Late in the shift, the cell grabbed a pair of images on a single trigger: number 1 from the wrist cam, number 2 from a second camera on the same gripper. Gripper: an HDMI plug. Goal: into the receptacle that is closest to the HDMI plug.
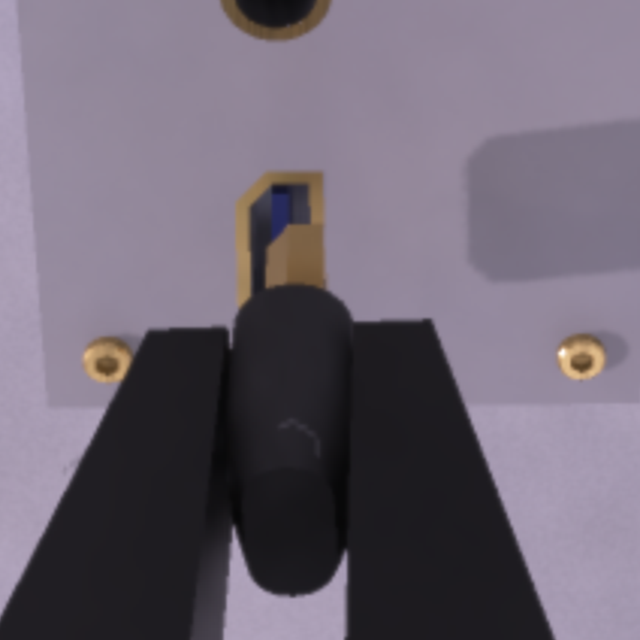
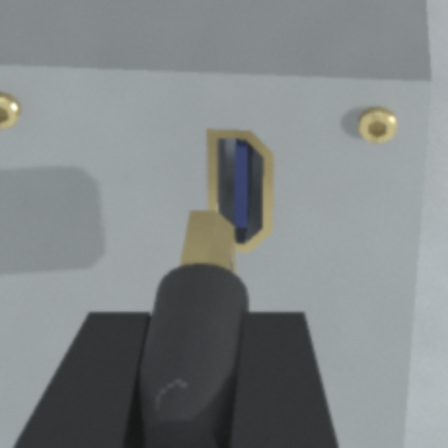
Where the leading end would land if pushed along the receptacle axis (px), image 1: x=303, y=232

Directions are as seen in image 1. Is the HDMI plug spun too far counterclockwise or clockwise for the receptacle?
Counterclockwise

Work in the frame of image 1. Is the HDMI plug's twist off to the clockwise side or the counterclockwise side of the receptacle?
counterclockwise
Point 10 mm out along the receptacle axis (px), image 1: x=275, y=332
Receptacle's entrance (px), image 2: x=240, y=192

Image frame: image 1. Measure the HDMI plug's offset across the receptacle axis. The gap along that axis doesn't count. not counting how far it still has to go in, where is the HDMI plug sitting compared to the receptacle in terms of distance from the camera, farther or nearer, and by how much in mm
nearer, 2.5 mm
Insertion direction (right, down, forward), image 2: [0.01, -0.44, 0.90]
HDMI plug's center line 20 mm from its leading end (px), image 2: x=191, y=409
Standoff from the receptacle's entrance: 8.6 mm
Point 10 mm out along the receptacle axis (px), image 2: x=232, y=253
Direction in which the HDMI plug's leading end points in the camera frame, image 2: [0.01, -0.44, 0.90]
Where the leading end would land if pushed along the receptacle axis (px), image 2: x=223, y=208
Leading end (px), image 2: x=215, y=261
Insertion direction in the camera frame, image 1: [-0.04, -0.43, 0.90]
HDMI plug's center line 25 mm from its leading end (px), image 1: x=290, y=518
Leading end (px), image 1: x=299, y=296
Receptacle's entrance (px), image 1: x=280, y=256
